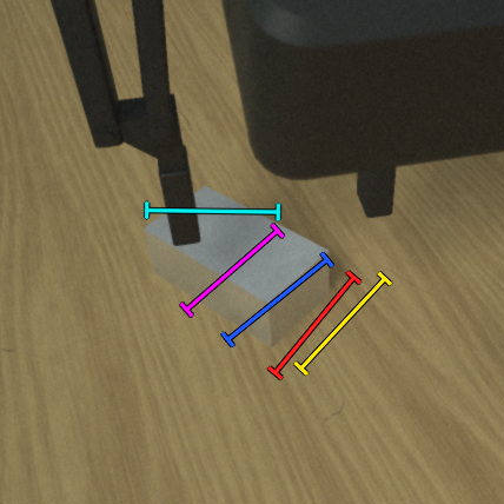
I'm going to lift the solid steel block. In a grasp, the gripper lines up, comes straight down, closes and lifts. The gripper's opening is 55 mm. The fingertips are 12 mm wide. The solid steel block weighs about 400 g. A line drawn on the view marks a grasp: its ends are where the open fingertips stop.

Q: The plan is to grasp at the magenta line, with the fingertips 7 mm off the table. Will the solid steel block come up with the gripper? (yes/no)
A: yes
